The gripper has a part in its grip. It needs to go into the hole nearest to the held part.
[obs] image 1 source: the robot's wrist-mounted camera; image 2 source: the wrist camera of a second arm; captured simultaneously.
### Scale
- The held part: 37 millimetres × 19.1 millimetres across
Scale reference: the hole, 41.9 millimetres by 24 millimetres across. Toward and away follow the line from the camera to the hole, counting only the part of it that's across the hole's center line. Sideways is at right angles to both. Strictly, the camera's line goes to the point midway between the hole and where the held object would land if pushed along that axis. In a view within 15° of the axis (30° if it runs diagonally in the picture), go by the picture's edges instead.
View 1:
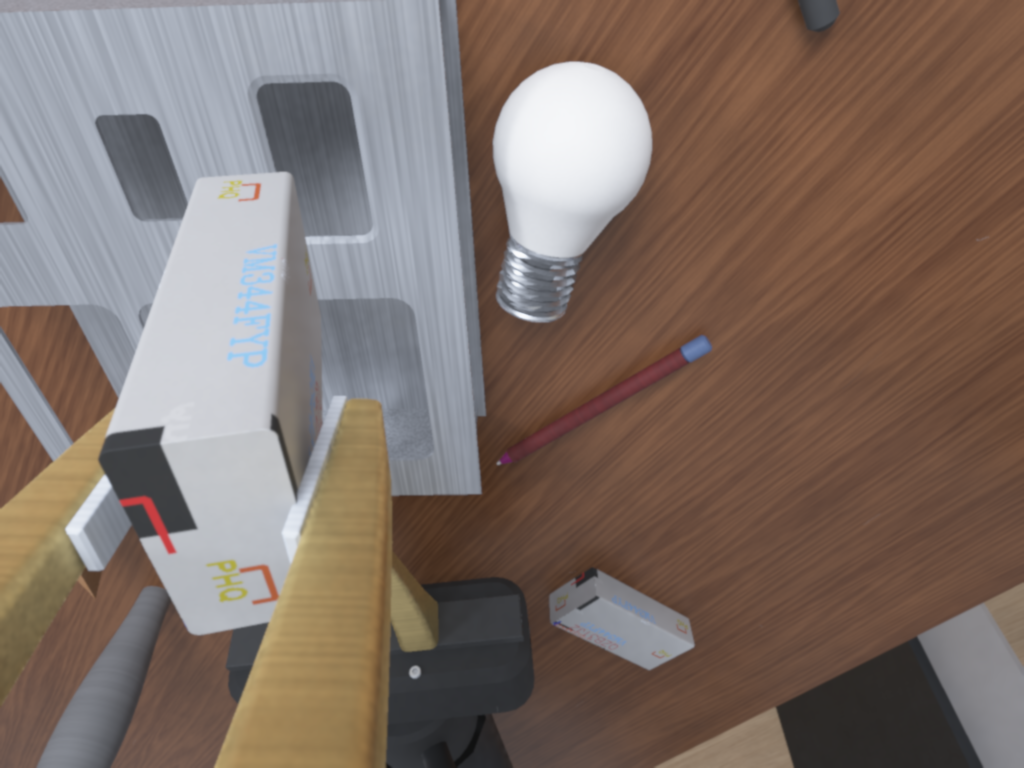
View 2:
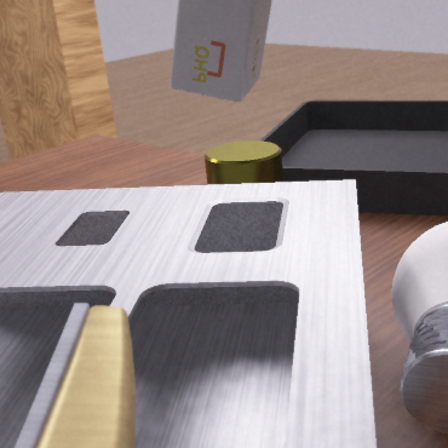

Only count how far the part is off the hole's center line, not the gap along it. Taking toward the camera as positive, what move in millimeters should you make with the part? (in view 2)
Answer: -3.1 mm
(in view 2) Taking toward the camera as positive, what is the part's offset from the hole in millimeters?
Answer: 3.1 mm
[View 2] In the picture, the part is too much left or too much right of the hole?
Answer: Too much left
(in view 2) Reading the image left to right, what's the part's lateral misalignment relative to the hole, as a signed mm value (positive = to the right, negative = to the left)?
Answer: -2.9 mm
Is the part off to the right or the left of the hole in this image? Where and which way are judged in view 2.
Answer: The left
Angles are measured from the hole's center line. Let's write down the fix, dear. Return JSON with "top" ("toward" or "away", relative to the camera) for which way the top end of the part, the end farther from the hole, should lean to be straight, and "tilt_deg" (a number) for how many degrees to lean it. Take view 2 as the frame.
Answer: {"top": "away", "tilt_deg": 2}
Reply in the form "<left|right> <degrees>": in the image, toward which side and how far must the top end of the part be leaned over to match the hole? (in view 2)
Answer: left 13
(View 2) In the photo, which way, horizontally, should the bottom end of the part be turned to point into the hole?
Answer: Right
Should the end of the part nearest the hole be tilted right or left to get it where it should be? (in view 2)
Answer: right
